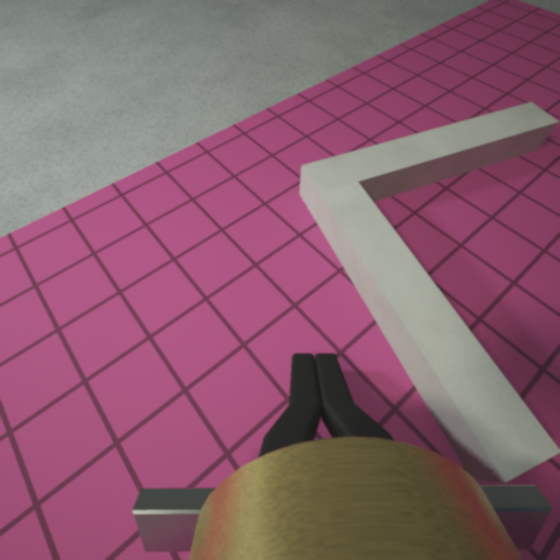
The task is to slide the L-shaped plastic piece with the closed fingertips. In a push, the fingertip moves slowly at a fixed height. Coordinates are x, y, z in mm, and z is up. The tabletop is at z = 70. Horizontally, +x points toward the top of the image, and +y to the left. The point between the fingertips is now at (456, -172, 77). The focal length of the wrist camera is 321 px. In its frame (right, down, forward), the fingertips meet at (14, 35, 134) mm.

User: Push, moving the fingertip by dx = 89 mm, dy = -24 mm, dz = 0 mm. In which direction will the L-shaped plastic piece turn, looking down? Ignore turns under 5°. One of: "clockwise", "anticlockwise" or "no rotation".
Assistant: clockwise
